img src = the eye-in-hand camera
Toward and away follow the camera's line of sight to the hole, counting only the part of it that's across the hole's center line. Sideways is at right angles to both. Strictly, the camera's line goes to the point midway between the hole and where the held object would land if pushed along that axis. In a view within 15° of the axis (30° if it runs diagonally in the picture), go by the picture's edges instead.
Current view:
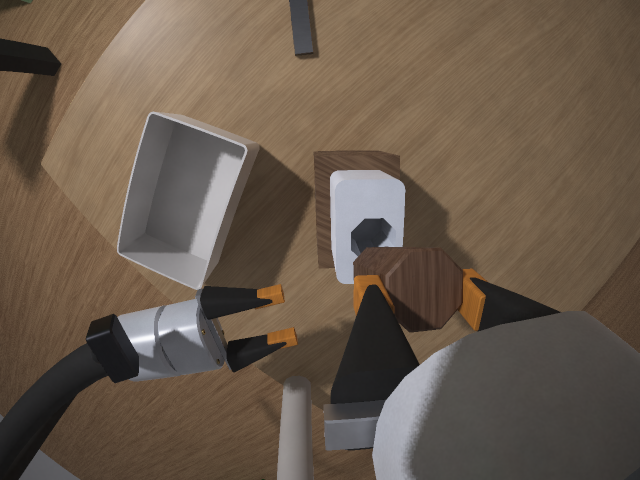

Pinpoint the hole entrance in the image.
[373, 240]
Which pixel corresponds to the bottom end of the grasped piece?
[376, 270]
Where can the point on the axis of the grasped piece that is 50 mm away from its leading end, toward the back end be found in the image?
[394, 277]
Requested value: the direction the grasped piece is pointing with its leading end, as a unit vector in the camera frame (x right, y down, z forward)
[-0.03, 0.01, 1.00]
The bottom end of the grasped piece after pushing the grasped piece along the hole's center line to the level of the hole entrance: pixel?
[370, 258]
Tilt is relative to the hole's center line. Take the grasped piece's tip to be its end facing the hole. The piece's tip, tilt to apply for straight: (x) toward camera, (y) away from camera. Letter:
x
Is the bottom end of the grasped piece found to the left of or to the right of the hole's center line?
left
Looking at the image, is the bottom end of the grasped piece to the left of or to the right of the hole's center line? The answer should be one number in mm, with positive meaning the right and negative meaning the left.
-8.4
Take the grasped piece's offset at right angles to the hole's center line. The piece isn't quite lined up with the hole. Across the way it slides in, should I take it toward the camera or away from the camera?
toward
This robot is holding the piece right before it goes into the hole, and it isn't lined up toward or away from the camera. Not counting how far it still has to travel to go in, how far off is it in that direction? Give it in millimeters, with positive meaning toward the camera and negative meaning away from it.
-12.3 mm
